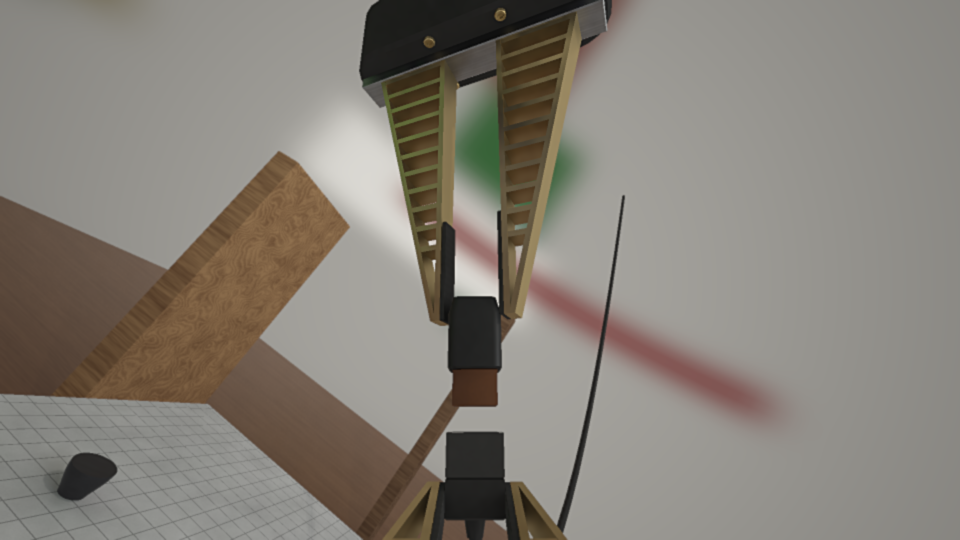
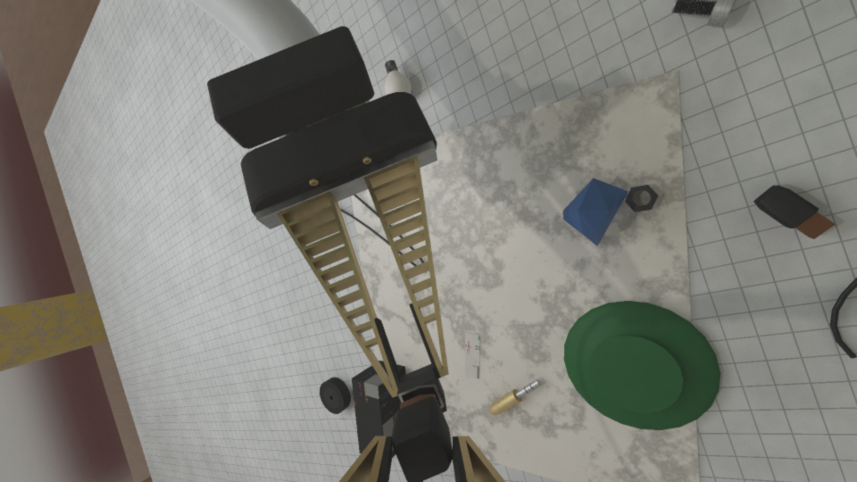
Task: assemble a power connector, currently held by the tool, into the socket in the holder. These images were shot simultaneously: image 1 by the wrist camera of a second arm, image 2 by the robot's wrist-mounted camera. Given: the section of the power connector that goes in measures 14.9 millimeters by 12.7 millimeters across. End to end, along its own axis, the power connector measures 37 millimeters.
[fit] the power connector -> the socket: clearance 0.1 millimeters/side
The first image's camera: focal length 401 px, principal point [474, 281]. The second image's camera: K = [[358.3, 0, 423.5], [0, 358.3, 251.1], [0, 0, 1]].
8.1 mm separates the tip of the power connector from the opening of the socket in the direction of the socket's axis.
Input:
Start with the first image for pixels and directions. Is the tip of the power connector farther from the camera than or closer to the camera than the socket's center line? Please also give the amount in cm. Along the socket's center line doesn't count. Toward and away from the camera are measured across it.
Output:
closer, 0.01 cm

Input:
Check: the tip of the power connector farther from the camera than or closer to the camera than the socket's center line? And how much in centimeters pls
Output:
closer, 0.01 cm
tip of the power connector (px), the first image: [474, 406]
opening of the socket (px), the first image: [474, 432]
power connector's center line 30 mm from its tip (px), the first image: [474, 319]
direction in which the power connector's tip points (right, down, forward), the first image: [0.00, 0.94, -0.33]
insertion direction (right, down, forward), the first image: [0.00, 0.94, -0.33]
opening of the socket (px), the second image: [422, 402]
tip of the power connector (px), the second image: [422, 409]
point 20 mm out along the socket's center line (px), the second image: [422, 423]
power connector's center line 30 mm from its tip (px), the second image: [422, 446]
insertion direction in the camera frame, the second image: [0.00, 0.01, 1.00]
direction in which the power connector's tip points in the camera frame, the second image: [0.00, 0.01, 1.00]
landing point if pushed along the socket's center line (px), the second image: [422, 402]
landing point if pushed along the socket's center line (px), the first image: [474, 432]
